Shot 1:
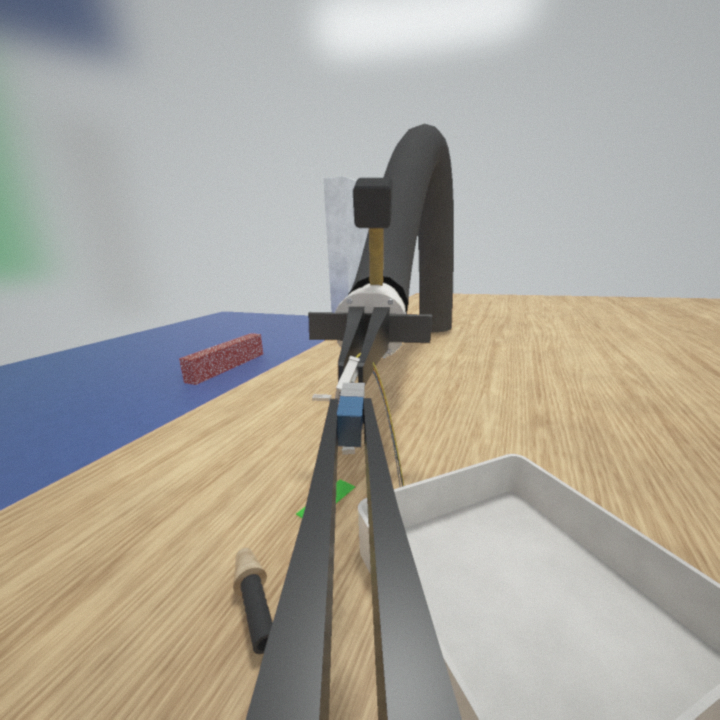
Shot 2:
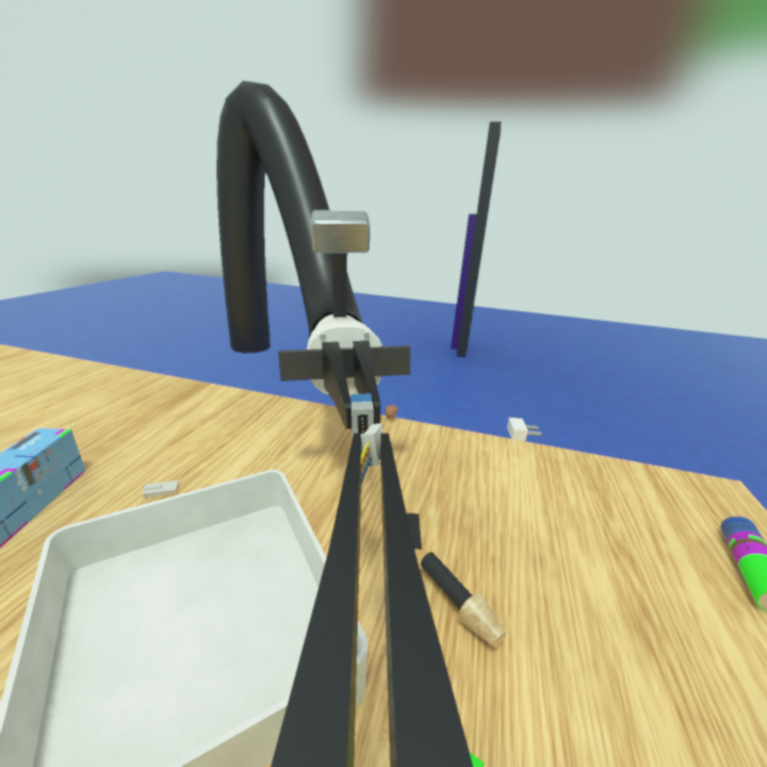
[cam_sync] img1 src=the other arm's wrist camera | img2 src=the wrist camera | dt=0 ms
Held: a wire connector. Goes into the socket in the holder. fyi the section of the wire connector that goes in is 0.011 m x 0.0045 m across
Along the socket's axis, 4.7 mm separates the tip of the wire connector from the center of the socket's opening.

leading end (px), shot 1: [339, 397]
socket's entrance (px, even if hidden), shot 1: [353, 397]
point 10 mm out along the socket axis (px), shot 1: [355, 386]
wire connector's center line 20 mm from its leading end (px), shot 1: [351, 371]
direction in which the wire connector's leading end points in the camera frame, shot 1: [-0.26, 0.60, -0.76]
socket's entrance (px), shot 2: [362, 426]
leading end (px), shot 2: [379, 435]
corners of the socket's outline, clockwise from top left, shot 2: [357, 414], [367, 414], [368, 437], [357, 437]
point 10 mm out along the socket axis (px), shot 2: [363, 434]
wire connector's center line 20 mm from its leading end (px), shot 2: [371, 447]
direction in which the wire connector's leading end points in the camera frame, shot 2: [0.14, -0.10, 0.99]
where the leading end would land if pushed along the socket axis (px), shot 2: [378, 431]
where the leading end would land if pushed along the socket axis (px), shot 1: [338, 402]
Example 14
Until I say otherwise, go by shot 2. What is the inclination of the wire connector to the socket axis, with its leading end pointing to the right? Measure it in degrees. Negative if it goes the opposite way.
+11
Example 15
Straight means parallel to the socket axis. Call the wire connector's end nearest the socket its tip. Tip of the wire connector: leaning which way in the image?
Right
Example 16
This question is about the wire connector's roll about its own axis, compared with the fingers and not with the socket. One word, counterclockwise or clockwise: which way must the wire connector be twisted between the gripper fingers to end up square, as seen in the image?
clockwise
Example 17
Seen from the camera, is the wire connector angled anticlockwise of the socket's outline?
Yes
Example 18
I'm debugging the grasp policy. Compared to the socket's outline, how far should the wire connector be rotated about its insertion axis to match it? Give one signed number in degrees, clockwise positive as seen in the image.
9°
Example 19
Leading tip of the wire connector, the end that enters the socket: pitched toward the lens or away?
Away
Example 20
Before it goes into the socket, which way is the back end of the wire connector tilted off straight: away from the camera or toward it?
The back end is tilted 11° toward the camera.
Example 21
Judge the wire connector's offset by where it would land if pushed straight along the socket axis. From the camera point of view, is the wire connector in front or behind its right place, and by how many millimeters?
Behind, 3.7 mm
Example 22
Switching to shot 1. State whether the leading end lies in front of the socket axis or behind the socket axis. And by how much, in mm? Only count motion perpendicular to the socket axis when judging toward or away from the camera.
behind, 4.1 mm
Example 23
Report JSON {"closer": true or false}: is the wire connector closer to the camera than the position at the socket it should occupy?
{"closer": false}
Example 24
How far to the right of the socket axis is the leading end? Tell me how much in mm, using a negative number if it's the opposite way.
-6.5
